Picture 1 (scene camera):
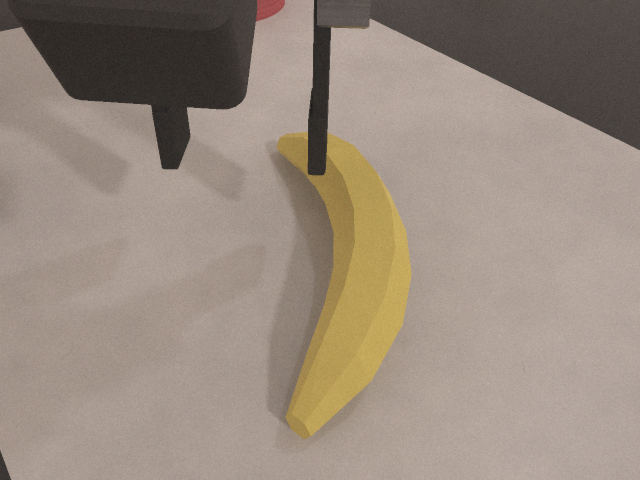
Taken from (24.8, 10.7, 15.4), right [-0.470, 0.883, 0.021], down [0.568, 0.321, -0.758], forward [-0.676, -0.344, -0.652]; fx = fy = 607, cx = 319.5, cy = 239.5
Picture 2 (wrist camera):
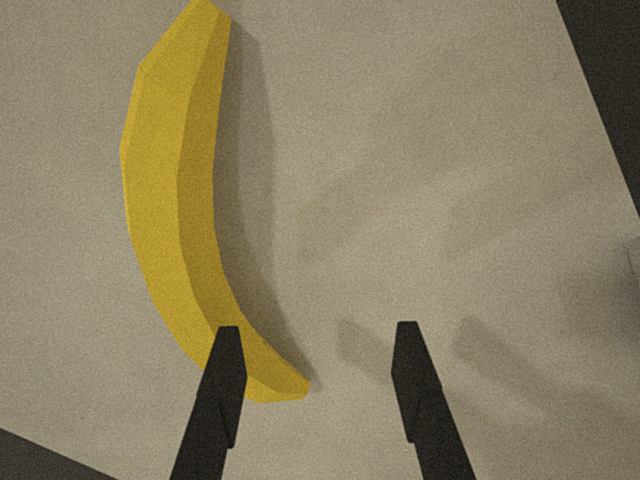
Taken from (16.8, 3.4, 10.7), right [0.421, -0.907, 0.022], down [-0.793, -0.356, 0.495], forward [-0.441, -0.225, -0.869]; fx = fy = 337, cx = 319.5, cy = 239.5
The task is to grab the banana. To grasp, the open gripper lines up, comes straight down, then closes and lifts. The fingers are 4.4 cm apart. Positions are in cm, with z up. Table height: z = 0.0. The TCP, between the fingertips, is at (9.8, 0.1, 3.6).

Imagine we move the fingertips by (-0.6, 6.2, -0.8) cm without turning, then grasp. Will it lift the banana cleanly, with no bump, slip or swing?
No
